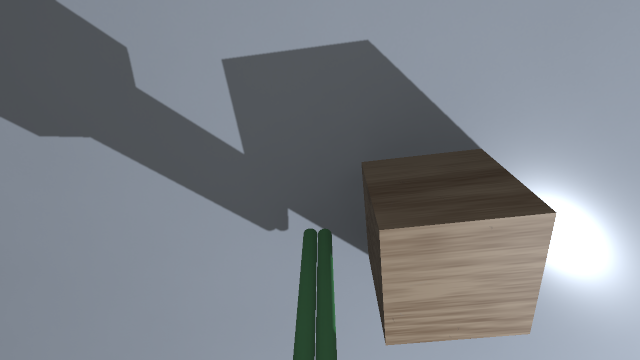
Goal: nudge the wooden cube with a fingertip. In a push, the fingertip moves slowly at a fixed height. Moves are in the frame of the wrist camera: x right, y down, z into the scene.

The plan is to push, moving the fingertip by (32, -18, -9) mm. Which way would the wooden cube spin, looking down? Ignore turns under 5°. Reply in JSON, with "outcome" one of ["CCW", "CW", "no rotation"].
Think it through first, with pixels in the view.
The push goes from (317, 253) to (418, 203).
In the view, it goes mostly right.
The center of mass is at (437, 239). Projected to the push's height, it's at (431, 227).
The push's line passes above the center of mass.
Pushing right, above the center of mass, turns it clockwise.
Answer: {"outcome": "CW"}
